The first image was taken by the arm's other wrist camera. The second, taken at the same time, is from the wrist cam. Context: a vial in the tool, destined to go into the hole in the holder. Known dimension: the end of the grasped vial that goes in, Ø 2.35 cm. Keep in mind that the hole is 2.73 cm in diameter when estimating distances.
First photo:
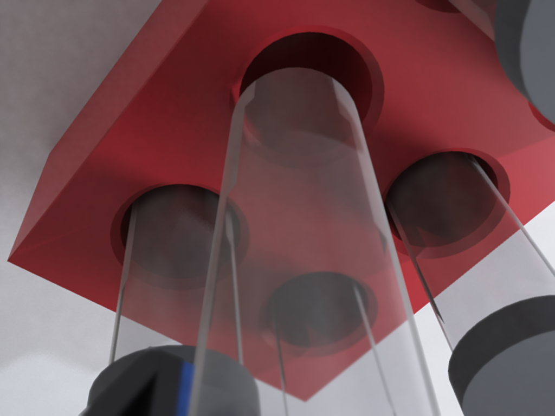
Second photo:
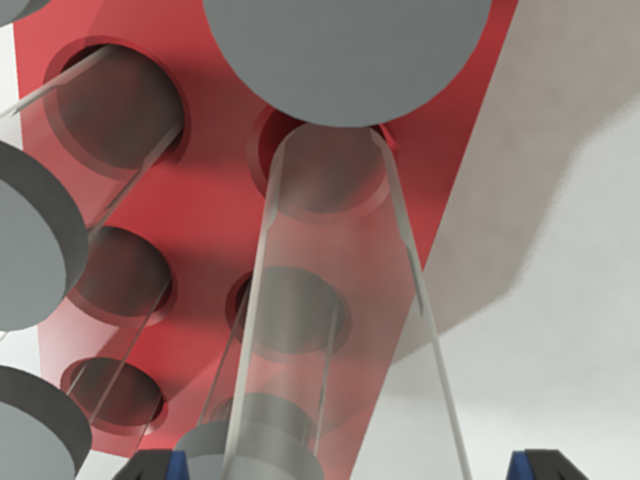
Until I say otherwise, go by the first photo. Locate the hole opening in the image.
(307, 102)
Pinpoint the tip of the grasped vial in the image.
(294, 126)
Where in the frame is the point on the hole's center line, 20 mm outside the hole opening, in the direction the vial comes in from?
(324, 152)
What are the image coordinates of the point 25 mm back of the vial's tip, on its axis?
(298, 196)
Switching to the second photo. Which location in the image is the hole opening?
(321, 160)
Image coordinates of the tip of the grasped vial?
(333, 174)
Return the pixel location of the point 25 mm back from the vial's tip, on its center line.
(335, 246)
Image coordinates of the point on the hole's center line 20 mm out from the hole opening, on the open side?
(308, 207)
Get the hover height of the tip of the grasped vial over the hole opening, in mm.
10.2
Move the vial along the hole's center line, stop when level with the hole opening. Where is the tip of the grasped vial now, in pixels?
(338, 152)
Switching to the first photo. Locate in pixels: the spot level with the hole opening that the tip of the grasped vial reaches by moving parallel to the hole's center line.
(288, 102)
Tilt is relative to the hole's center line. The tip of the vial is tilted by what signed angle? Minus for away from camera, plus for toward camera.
-5°
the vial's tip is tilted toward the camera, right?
no
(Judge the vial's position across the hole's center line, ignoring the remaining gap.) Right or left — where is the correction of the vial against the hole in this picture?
Right
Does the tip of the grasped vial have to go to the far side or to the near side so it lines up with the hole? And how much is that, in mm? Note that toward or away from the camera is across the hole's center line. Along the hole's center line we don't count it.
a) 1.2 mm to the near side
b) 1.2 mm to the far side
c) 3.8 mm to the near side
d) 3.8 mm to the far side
b
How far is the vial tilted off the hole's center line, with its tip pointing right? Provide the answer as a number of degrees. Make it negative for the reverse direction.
5
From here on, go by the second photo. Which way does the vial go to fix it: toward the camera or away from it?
Away from the camera, 2.6 mm.
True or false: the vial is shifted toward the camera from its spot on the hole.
True
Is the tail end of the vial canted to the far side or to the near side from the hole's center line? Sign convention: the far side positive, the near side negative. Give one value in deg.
-2
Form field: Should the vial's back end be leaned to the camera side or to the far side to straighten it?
The back end should be leaned 2° to the far side.
